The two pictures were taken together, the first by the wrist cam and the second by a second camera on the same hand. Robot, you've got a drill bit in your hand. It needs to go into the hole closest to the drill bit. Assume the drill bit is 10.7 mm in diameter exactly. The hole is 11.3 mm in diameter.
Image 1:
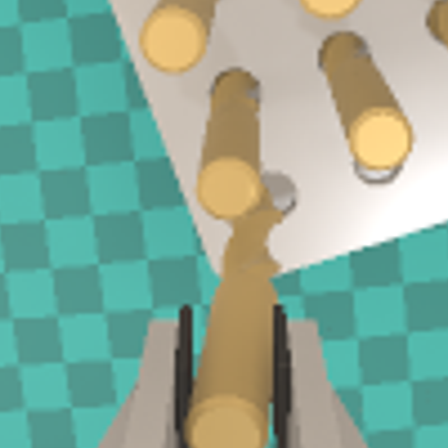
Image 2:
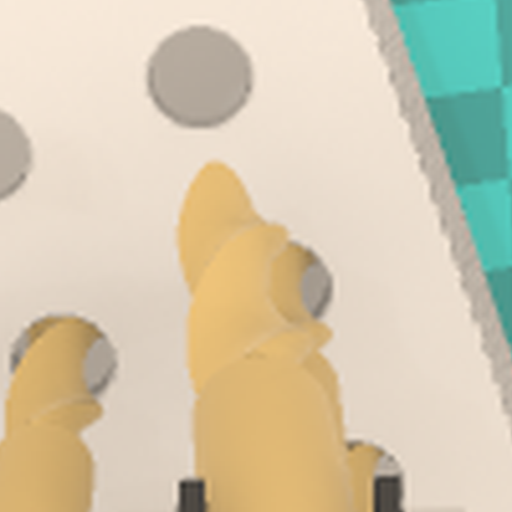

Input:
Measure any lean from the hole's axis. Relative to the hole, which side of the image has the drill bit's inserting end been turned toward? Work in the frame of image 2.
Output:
Left

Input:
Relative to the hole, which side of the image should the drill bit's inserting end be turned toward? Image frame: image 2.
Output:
Right

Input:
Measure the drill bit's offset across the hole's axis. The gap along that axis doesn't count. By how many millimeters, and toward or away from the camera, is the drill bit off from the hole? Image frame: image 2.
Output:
7 mm away from the camera.

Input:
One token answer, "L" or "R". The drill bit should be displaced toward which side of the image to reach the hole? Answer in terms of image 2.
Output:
L

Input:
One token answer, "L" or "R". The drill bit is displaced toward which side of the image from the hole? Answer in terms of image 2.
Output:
R

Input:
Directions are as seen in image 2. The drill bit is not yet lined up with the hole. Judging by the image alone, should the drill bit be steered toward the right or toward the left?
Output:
Toward the left
